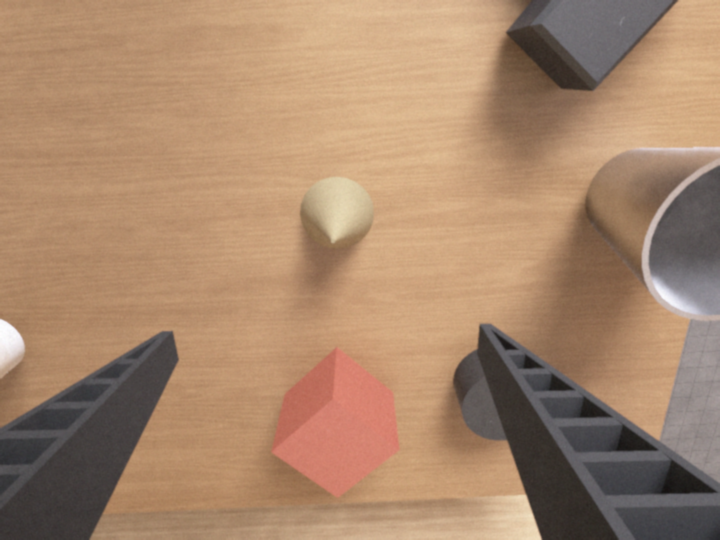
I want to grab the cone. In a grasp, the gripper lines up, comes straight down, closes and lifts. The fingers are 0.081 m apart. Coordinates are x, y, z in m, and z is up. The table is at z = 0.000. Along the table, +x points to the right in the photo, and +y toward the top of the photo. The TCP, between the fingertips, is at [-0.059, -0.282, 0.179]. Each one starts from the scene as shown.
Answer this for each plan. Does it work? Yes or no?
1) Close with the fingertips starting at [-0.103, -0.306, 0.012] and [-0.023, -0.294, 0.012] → Yes
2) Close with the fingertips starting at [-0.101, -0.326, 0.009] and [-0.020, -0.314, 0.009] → No
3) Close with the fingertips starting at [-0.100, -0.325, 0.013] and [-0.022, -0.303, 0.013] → No
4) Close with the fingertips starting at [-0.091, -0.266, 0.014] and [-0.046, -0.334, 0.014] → Yes
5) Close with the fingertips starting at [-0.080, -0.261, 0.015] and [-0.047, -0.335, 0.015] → Yes
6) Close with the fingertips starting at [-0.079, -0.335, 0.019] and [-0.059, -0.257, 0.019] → Yes
